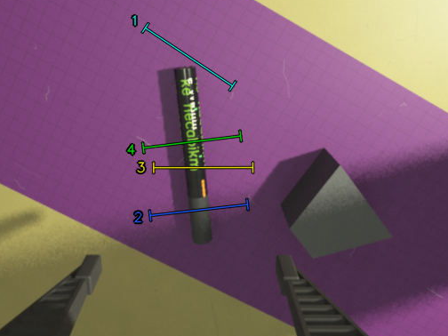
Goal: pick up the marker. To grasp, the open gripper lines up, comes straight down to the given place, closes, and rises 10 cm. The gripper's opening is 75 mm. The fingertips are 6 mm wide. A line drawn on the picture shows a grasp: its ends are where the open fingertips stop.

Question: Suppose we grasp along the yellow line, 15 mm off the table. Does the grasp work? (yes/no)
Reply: no
